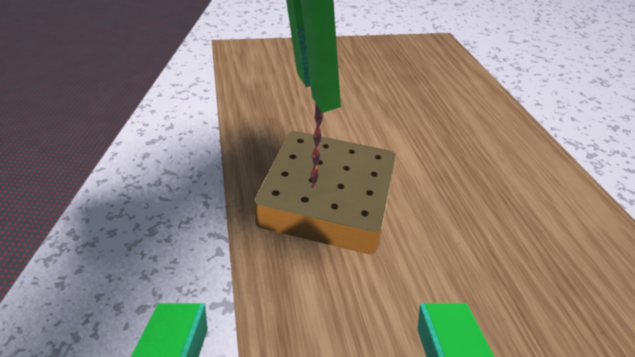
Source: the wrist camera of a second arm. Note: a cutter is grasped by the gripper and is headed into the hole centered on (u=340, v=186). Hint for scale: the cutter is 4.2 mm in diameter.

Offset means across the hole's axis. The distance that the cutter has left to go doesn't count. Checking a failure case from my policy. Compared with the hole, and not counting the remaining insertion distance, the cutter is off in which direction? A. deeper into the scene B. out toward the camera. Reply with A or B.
B
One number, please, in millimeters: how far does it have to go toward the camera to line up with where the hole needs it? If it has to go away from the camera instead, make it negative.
-21.2 mm
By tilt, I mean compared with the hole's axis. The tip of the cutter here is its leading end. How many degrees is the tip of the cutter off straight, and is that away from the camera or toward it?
16°, toward the camera
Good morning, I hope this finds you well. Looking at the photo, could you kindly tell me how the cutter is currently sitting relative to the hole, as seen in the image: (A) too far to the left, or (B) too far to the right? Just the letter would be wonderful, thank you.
A
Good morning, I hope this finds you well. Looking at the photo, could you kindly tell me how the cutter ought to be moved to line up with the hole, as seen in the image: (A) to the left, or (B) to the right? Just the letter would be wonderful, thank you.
B
